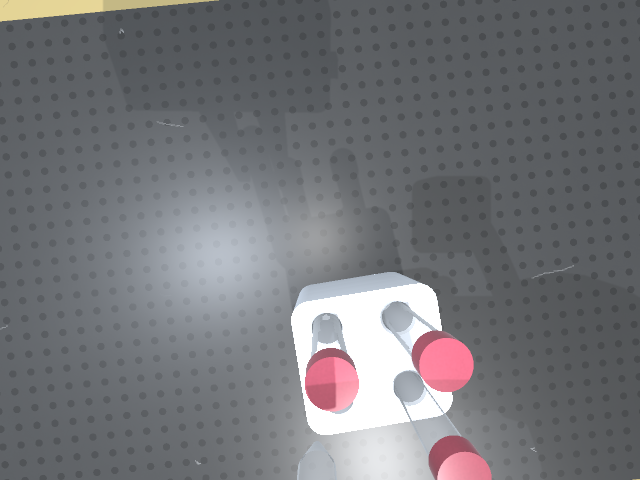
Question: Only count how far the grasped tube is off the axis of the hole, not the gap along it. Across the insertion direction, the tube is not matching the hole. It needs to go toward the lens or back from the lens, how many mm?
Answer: Toward the lens, 3.3 mm.
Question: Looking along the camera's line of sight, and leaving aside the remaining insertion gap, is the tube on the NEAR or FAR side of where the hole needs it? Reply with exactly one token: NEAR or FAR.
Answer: FAR
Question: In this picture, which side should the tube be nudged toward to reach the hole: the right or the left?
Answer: It should be nudged toward the right.
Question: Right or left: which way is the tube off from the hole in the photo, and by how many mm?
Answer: Left, 9.0 mm
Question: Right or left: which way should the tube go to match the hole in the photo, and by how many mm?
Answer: Right, 9.0 mm
